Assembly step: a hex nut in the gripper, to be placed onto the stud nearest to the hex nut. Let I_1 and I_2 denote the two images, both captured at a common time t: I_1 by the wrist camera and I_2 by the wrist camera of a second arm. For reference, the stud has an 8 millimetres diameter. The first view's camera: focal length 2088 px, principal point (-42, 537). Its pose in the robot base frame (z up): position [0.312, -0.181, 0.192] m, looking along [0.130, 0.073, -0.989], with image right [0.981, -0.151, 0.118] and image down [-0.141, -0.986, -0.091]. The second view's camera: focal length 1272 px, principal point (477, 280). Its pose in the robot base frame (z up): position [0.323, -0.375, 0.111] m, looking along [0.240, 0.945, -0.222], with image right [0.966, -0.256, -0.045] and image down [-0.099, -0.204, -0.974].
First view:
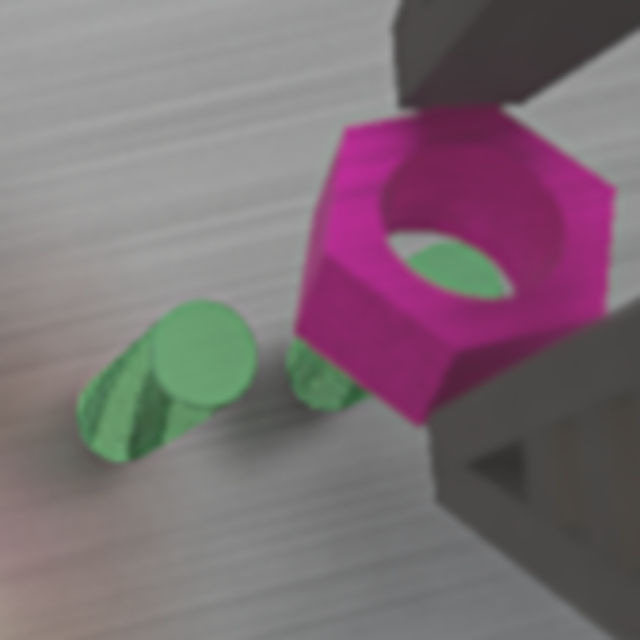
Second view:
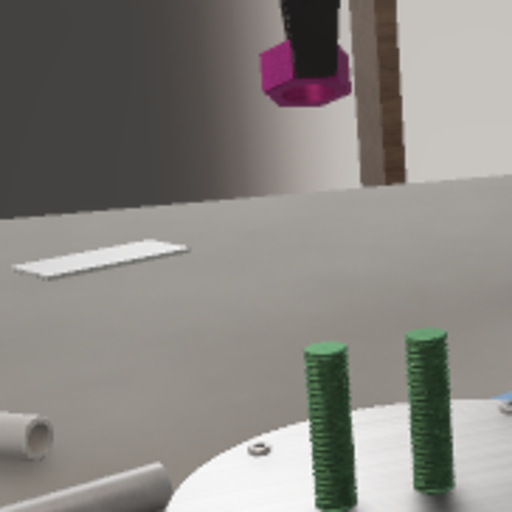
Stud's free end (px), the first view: (204, 353)
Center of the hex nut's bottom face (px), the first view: (431, 305)
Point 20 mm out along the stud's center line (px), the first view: (283, 294)
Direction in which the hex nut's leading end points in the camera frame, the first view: [-0.08, 0.48, 0.87]
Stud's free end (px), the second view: (325, 347)
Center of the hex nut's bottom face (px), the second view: (308, 94)
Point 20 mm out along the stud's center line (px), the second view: (316, 235)
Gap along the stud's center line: 44.4 mm
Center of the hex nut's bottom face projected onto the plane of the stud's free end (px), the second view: (327, 356)
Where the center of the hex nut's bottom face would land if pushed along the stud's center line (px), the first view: (211, 434)

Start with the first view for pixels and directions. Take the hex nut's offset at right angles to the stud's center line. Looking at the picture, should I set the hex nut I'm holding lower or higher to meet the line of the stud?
higher

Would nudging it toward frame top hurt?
No

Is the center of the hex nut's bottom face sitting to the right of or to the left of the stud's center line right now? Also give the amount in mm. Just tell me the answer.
0.4 mm right

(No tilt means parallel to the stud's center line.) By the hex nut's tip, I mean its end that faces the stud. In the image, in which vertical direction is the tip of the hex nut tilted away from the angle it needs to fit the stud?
Down

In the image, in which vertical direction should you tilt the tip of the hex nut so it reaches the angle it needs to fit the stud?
Up
